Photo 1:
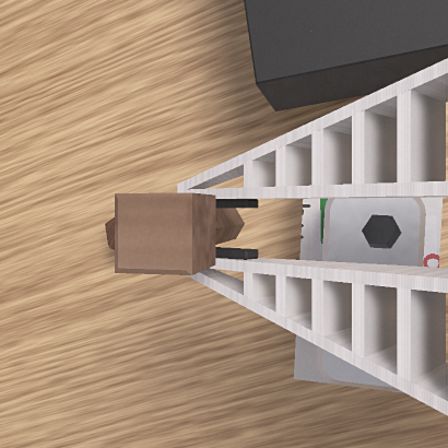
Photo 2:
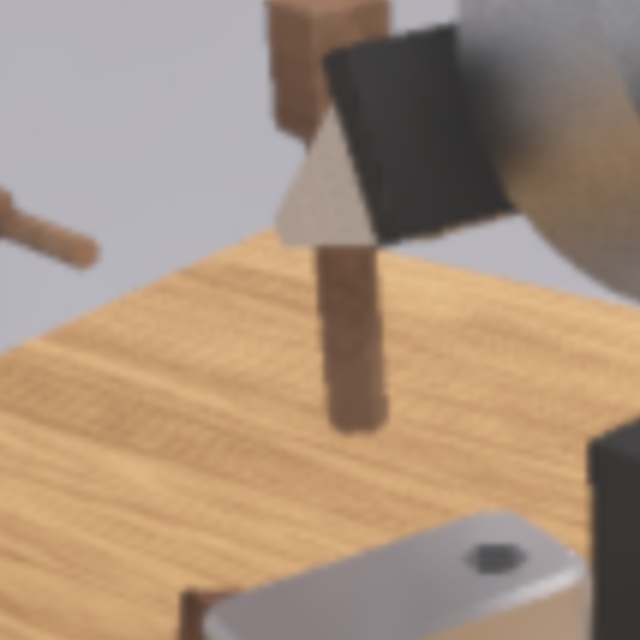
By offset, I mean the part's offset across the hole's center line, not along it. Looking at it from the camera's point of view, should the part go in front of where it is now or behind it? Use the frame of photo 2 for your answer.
front
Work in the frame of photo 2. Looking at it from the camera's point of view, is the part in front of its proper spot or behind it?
behind
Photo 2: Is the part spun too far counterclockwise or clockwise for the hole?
Counterclockwise
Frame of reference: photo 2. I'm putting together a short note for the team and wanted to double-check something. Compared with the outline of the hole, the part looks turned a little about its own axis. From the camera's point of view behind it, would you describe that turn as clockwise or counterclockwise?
Counterclockwise
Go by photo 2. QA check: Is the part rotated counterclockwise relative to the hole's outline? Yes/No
Yes
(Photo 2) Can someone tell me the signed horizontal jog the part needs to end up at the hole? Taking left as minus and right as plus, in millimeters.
+20.8 mm
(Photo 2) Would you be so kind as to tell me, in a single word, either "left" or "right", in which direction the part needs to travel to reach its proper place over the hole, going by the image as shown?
right
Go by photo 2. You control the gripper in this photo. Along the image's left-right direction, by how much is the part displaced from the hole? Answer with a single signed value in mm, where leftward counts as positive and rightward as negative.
+20.8 mm
